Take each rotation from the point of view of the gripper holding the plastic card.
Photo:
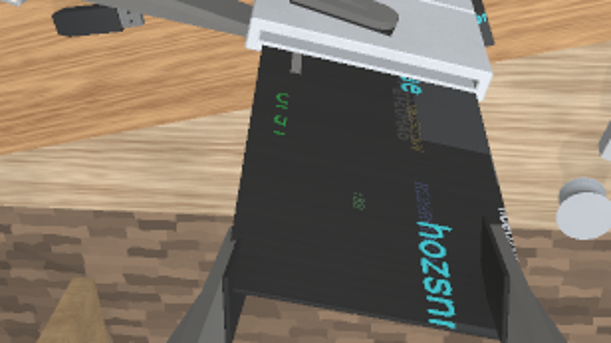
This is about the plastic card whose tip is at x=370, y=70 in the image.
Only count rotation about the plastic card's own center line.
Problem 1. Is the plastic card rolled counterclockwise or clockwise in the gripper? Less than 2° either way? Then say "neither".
clockwise
